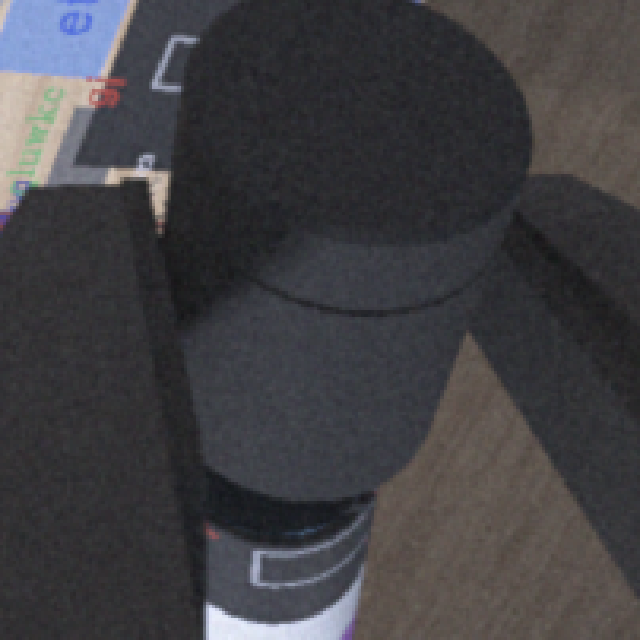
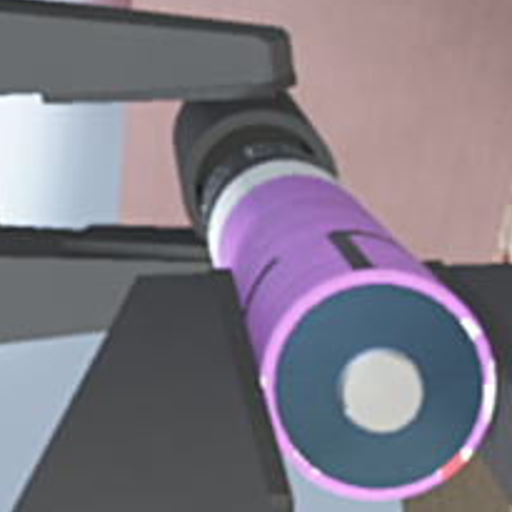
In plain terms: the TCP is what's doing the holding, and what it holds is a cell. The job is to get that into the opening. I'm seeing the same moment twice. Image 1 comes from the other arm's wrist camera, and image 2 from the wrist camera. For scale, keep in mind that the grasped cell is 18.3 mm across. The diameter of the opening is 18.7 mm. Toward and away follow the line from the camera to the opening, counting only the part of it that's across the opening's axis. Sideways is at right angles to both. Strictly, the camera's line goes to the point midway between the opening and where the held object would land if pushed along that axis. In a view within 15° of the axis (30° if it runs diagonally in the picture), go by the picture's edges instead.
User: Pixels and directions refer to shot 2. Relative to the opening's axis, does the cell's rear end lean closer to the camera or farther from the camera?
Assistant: closer

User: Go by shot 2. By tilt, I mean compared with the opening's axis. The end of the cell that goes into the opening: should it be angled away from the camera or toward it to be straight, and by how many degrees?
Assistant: Toward the camera, 5°
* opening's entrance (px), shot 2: [260, 187]
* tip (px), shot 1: [270, 436]
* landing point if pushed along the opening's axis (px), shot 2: [260, 187]
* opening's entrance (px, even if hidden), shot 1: [290, 361]
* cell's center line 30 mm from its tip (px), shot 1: [257, 598]
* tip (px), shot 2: [270, 210]
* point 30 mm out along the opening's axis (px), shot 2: [290, 259]
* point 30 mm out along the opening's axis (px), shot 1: [242, 547]
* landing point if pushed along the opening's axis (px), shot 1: [289, 361]

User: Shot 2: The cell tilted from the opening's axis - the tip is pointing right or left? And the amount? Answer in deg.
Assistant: left, 2 degrees

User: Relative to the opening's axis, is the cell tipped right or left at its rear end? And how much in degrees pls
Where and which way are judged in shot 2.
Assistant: right, 2 degrees
